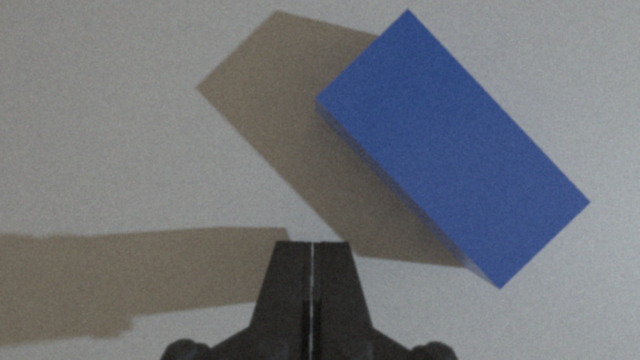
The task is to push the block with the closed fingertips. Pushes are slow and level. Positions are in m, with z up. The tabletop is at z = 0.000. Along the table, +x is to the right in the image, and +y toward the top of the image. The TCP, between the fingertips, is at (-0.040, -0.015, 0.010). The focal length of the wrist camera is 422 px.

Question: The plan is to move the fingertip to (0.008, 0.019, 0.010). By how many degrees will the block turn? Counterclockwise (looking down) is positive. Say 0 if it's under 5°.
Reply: 45

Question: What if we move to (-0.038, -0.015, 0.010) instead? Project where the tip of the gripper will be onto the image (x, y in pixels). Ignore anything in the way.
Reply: (319, 273)

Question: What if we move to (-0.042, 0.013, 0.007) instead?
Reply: (304, 178)
